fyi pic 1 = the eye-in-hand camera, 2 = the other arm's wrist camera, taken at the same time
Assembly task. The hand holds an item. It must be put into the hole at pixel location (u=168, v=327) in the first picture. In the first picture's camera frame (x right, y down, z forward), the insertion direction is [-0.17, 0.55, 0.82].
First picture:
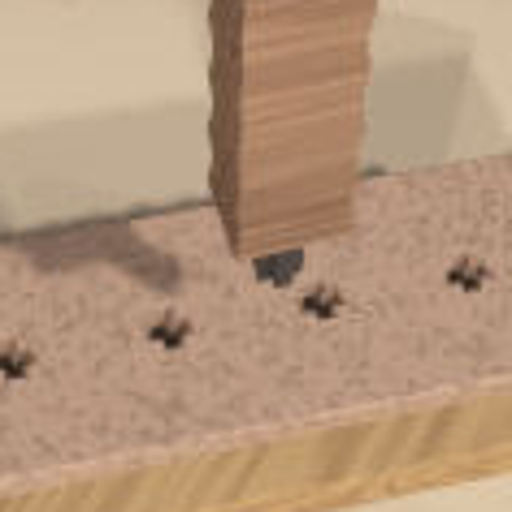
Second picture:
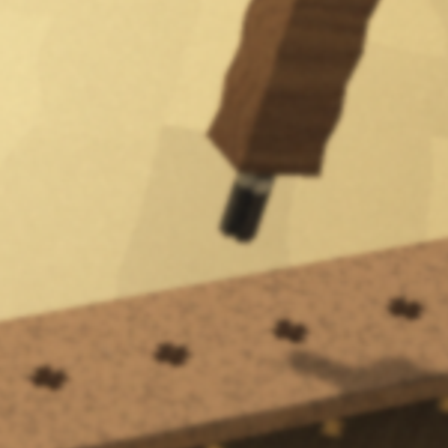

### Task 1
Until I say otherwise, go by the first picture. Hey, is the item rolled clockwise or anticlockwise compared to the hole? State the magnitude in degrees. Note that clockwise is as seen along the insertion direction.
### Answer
Can't tell exactly from this view: probably between 16° clockwise and 12° anticlockwise. A closer look or another angle would help.
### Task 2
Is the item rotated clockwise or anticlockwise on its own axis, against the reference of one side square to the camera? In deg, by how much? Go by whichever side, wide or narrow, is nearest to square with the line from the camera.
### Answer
Hard to tell from this view: somewhere between 11° anticlockwise and 40° anticlockwise. I'd look again from closer, or from another side.
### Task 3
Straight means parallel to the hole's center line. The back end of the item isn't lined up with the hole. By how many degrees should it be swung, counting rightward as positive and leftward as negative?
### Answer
+9°
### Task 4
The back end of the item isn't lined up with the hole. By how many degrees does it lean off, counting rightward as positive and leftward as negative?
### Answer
-9°
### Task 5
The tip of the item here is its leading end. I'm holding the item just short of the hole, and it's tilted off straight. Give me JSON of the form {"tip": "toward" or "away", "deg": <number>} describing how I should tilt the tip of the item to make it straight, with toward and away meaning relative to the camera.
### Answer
{"tip": "toward", "deg": 7}
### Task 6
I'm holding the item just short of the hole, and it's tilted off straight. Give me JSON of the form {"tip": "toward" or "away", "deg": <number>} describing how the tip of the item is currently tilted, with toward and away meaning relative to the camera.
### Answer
{"tip": "away", "deg": 7}
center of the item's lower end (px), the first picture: (277, 269)
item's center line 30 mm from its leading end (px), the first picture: (287, 76)
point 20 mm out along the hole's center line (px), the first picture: (208, 204)
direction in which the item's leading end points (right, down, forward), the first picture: [0.02, 0.50, 0.86]
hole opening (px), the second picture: (291, 330)
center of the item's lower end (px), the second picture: (236, 234)
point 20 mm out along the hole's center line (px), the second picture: (311, 190)
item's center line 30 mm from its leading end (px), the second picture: (312, 7)
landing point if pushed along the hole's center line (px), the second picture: (225, 323)
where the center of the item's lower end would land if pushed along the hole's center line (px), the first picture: (248, 346)
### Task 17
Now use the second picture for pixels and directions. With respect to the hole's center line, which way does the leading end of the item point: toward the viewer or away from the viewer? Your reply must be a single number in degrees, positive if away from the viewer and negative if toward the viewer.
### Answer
-6
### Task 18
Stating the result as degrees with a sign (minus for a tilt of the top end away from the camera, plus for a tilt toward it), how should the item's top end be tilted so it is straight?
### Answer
+6°
